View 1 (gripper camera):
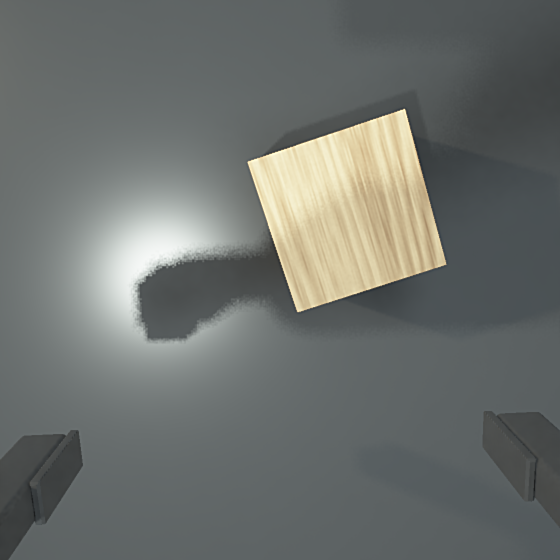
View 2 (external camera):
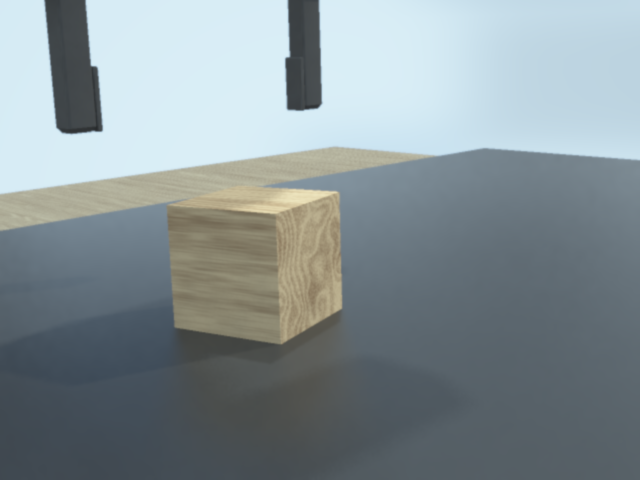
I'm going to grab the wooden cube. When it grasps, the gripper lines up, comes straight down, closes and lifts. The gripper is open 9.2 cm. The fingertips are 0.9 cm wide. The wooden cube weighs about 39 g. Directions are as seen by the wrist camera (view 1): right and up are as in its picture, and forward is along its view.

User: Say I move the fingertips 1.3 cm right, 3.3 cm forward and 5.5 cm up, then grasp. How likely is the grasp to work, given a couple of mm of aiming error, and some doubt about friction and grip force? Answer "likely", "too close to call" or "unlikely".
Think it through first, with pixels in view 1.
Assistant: Open fingertips: (169, 223) and (483, 210)
Their height above the table: 1.9 cm
Way in: clear.
The fingers overlap it by 2.1 cm from their tips.
Width at the pads: 4.3 cm
Once gripped, the pads press on it about 15° from head-on.
Weight: about 39 g
Center of mass: (339, 209), 0.2 cm horizontally from the middle of where it's gripped
The pads can hold that.
Answer: likely

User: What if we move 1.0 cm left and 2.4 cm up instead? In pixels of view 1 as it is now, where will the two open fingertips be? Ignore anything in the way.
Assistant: (39, 340) and (440, 322)
